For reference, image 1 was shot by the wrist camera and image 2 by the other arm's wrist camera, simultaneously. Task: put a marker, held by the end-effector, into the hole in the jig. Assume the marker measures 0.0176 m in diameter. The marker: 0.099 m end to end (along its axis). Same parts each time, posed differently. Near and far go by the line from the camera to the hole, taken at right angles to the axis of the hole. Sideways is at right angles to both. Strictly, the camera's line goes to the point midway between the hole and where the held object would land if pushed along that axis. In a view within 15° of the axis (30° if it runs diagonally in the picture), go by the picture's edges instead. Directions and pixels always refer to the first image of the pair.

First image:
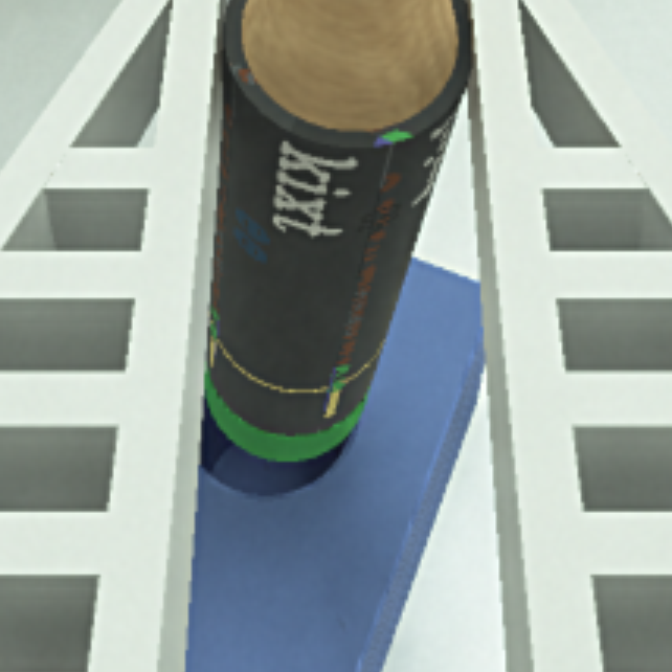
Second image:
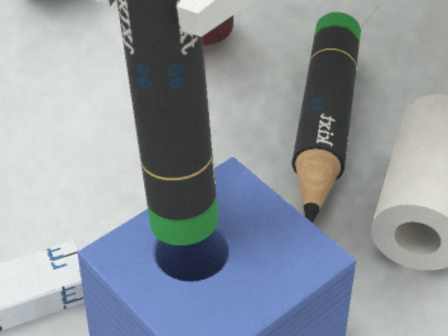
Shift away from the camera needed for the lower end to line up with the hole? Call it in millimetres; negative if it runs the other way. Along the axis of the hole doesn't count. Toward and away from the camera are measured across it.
0.8
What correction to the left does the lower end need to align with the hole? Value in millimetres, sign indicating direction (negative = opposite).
2.2

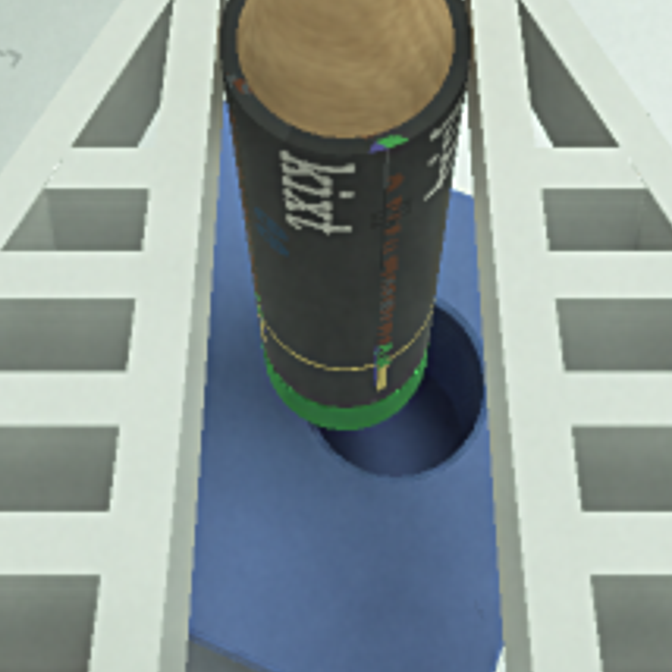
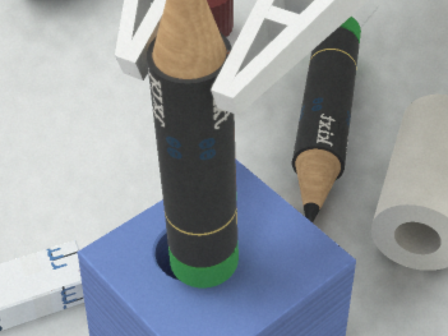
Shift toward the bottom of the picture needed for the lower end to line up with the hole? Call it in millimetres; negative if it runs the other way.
3.0
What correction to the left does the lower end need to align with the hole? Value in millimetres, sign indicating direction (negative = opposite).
-5.4

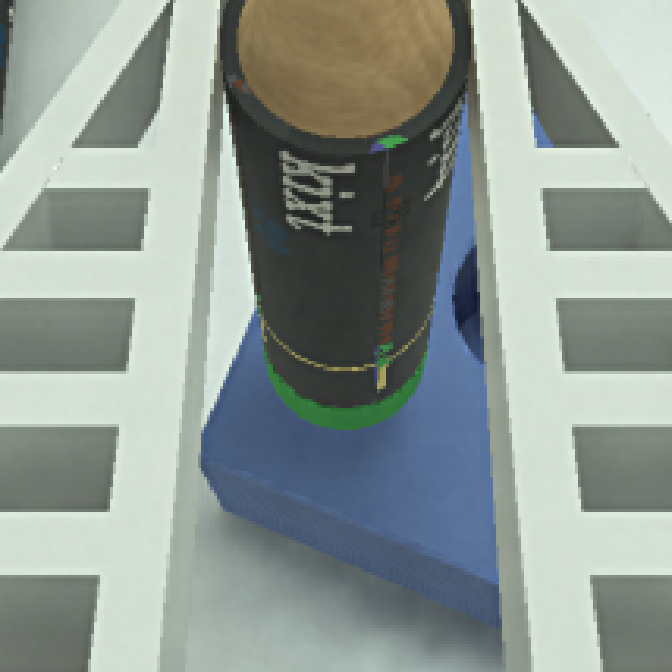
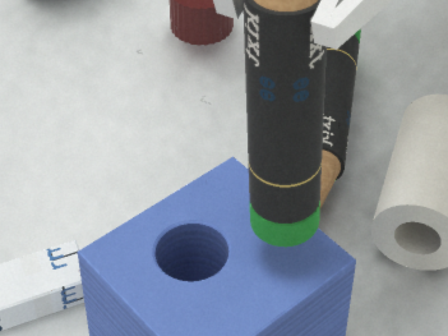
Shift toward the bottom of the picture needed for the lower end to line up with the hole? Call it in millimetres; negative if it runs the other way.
-9.1
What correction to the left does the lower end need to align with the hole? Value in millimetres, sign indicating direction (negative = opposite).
-22.1

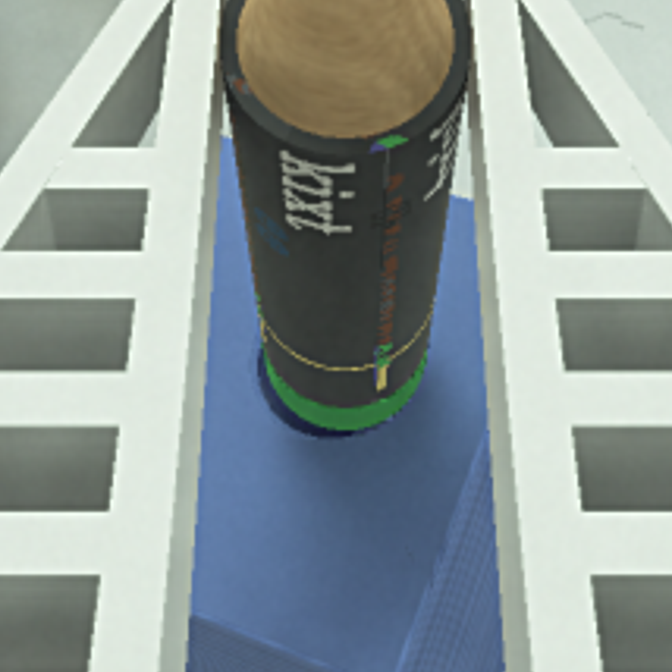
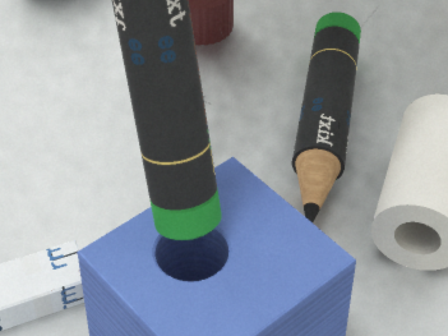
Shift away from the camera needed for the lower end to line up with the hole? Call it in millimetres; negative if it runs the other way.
3.8
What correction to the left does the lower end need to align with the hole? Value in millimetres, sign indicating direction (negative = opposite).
0.8

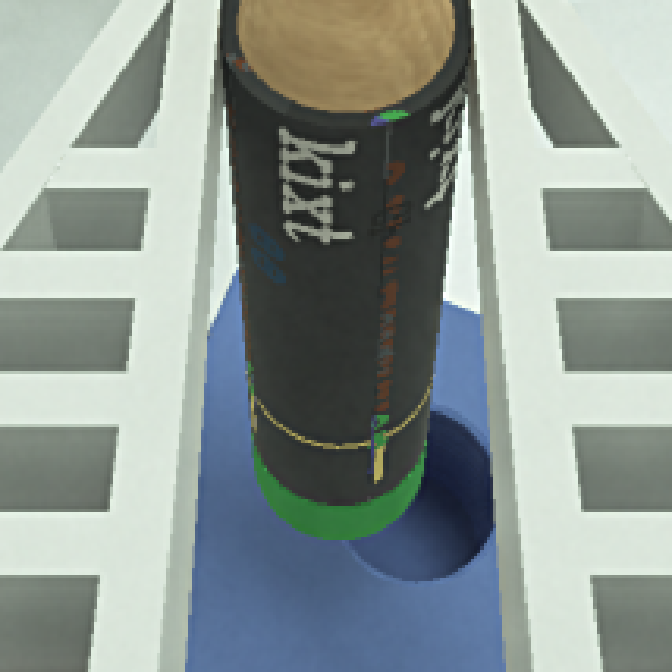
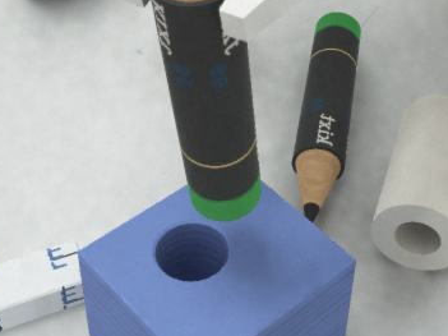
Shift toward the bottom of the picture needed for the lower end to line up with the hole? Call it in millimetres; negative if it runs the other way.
-1.9
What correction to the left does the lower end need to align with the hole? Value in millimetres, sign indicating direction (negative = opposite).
-9.0

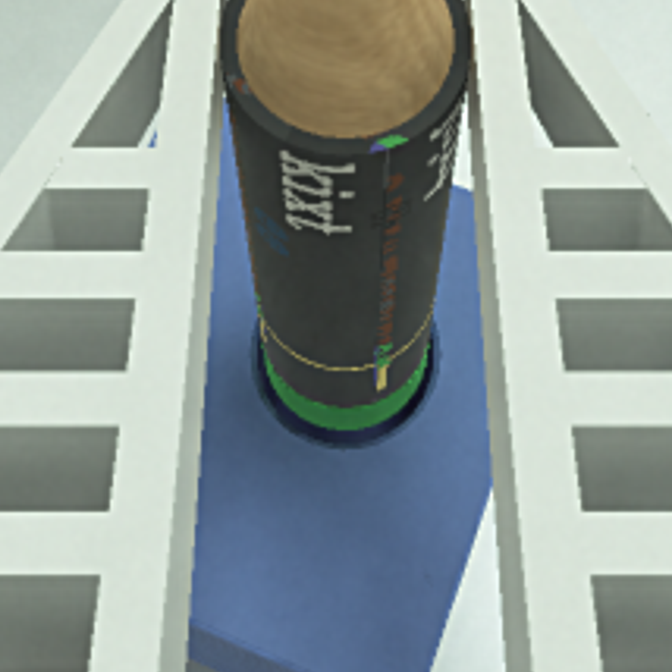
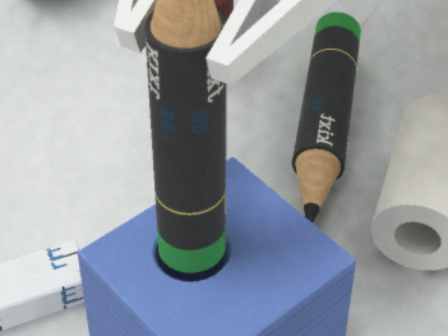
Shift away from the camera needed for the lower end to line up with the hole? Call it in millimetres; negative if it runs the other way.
0.0
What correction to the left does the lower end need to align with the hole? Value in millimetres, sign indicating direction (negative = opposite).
0.0
